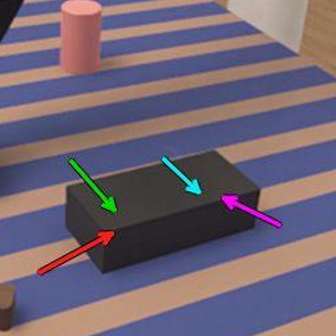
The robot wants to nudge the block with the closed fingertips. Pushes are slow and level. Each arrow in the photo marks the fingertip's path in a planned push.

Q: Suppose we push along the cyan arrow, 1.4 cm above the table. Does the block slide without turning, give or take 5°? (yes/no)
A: no
